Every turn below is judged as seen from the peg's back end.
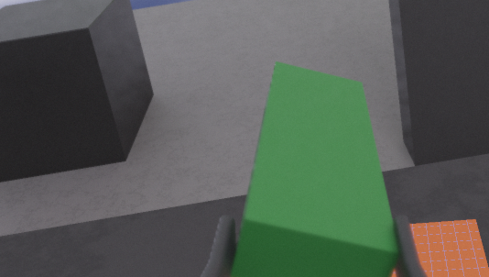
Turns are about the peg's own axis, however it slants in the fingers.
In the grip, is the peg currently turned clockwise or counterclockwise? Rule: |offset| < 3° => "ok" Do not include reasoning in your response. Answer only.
clockwise
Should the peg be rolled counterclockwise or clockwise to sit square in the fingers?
counterclockwise
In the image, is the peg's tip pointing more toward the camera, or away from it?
away
